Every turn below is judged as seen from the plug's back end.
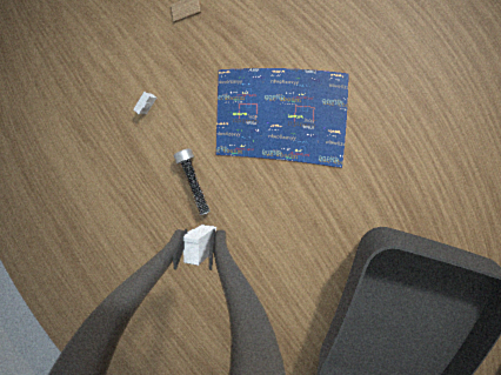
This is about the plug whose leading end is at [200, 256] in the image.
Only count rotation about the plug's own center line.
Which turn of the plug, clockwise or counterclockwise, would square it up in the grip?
counterclockwise
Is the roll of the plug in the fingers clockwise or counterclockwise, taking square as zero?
clockwise
